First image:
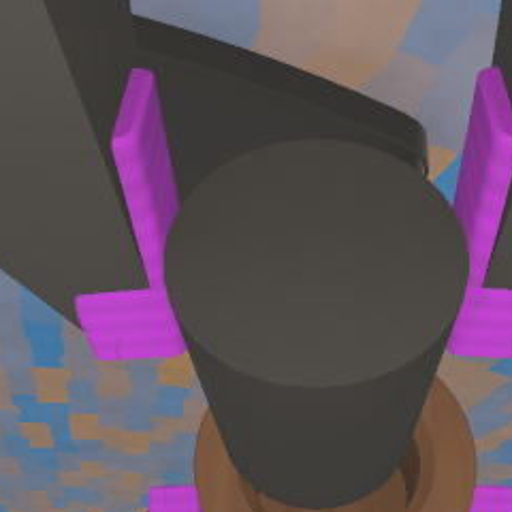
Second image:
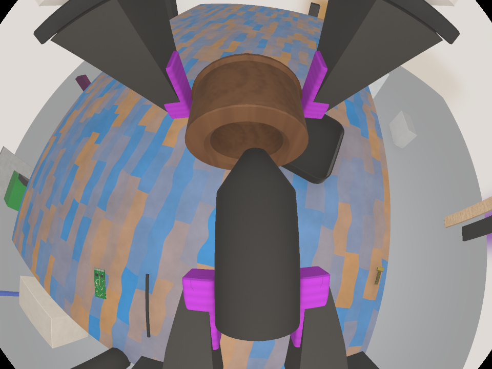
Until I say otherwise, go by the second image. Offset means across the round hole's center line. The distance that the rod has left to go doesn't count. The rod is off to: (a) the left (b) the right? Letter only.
b
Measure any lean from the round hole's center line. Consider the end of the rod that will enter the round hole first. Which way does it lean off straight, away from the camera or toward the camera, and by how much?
Away from the camera, 2°
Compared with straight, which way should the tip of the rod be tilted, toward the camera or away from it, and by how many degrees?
Toward the camera, 2°
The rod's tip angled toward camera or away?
away
